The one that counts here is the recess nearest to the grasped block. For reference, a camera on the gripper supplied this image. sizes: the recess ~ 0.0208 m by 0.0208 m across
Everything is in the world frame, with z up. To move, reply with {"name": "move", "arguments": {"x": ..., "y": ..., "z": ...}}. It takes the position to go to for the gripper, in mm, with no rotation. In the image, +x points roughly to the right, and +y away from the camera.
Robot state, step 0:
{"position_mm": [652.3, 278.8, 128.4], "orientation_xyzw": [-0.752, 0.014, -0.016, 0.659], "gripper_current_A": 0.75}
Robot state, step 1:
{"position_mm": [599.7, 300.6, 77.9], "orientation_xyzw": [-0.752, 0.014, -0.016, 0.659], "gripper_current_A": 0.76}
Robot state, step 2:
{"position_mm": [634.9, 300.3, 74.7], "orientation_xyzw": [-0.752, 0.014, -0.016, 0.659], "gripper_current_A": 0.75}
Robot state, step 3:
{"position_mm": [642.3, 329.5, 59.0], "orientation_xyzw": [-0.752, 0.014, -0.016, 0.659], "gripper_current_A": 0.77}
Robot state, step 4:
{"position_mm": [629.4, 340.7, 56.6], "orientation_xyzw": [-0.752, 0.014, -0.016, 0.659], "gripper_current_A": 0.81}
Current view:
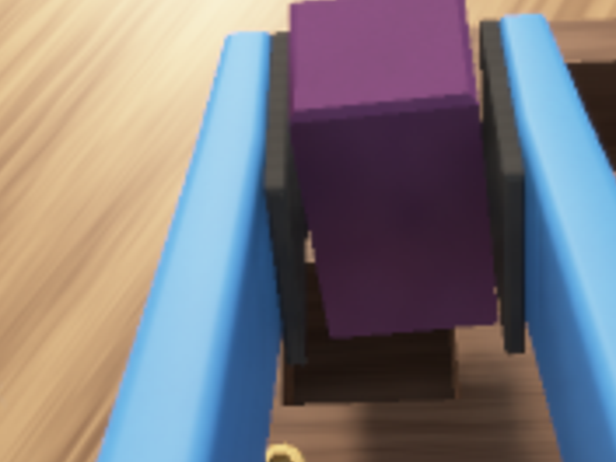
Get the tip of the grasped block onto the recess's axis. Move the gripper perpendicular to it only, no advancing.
{"name": "move", "arguments": {"x": 624.0, "y": 340.4, "z": 56.6}}
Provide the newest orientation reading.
[-0.752, 0.014, -0.016, 0.659]
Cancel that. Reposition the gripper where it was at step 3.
{"name": "move", "arguments": {"x": 642.3, "y": 329.5, "z": 59.0}}
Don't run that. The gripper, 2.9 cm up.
{"name": "move", "arguments": {"x": 629.4, "y": 340.7, "z": 85.6}}
